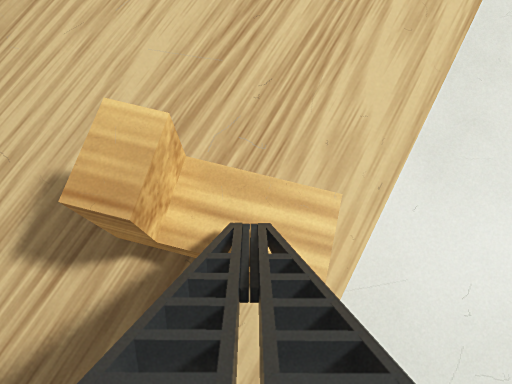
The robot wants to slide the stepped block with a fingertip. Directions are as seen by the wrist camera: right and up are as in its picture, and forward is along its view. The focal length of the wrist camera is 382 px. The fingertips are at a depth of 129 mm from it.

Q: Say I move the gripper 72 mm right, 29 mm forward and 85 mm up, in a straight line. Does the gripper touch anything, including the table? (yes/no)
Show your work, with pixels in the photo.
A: Path of the gripper's tip: (250, 229) to (424, 16)
Height above the table: 24 mm to 24 mm
Nothing is in the way.
Answer: no

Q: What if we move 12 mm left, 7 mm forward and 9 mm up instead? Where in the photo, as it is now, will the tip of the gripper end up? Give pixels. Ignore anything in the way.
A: (215, 202)
